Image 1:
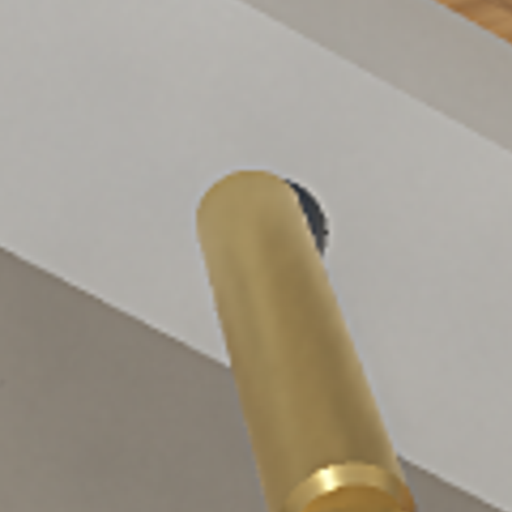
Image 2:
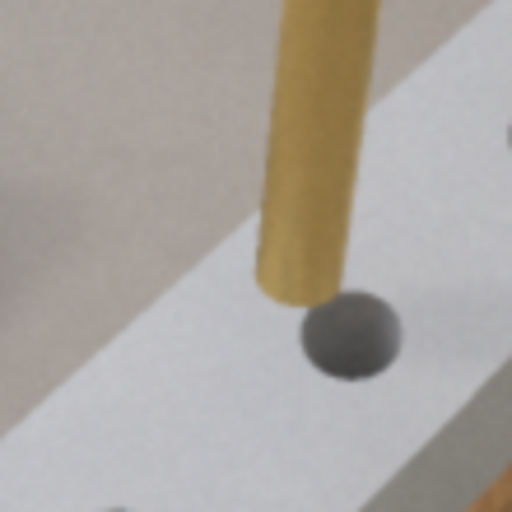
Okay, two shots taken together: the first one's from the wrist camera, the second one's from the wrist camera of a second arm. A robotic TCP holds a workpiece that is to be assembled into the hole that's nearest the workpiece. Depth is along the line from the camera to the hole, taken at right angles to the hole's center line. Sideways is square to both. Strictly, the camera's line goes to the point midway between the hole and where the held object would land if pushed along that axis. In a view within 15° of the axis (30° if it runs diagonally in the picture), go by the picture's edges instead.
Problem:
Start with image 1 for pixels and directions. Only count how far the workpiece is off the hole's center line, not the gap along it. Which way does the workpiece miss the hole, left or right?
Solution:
left
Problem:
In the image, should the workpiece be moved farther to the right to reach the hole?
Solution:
Yes
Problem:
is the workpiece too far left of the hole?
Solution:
yes
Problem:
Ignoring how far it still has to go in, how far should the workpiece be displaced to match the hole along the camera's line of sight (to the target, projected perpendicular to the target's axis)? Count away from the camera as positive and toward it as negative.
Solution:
+4.7 mm
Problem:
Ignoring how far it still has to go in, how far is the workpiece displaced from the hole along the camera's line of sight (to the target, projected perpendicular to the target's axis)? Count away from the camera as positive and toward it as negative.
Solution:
-4.7 mm
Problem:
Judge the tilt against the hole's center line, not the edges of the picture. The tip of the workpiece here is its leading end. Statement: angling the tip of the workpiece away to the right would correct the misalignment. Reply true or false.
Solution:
true
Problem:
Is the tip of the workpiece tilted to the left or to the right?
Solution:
The tip is tilted to the left.
